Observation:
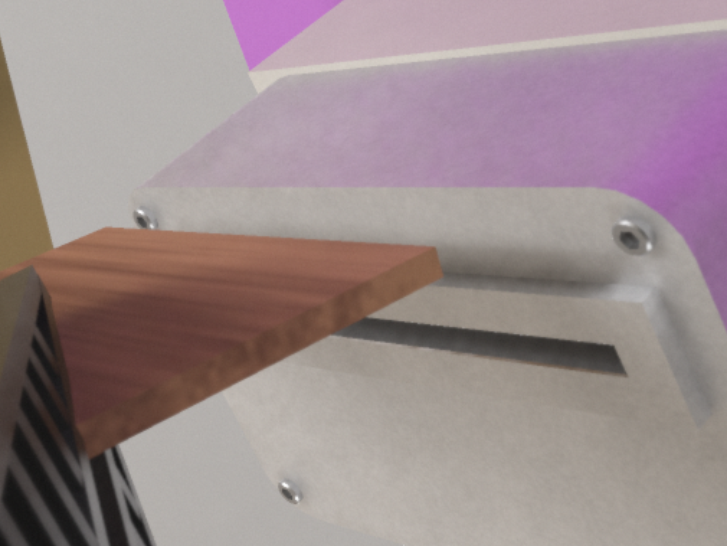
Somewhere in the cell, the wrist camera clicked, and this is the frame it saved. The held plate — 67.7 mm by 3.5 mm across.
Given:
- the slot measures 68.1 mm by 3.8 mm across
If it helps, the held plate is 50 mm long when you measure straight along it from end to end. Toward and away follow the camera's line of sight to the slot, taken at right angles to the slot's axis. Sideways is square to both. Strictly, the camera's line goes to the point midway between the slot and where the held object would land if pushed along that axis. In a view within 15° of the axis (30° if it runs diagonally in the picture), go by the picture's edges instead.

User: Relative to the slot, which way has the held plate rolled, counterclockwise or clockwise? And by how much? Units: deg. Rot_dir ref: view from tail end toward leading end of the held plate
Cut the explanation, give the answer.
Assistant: 0.2° counterclockwise
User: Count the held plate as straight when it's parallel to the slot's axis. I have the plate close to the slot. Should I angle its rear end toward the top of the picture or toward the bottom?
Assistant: Bottom
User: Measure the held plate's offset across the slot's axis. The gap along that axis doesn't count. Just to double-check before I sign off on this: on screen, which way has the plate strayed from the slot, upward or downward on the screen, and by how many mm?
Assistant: Upward, 19.9 mm
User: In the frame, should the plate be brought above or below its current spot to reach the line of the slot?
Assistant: Below
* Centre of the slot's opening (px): (391, 333)
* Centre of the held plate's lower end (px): (248, 247)
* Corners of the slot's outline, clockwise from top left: (221, 302), (612, 346), (625, 375), (233, 323)
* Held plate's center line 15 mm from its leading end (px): (156, 289)
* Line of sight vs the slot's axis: 58.0°
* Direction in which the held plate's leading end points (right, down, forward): [0.83, -0.31, 0.47]
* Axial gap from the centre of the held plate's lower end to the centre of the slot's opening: 7.0 mm
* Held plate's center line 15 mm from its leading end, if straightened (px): (167, 314)
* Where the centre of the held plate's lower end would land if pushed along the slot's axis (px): (284, 217)
